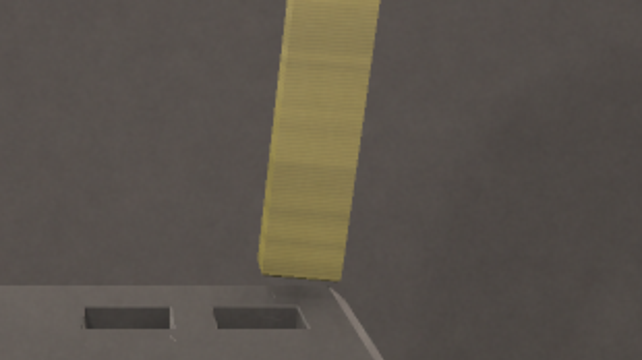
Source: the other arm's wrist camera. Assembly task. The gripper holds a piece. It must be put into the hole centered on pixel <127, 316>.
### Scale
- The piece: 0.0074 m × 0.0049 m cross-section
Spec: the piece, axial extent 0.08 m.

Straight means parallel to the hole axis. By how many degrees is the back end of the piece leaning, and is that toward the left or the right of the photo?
4°, toward the right.

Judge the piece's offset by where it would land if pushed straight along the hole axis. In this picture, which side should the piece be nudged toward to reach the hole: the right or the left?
It should be nudged toward the left.

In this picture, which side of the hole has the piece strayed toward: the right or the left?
It has strayed toward the right.

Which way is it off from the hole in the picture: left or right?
Right

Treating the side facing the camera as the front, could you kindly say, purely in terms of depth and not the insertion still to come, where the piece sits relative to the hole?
Behind it

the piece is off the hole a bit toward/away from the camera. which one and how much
away, 6.5 mm

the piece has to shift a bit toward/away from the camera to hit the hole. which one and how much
toward, 6.5 mm
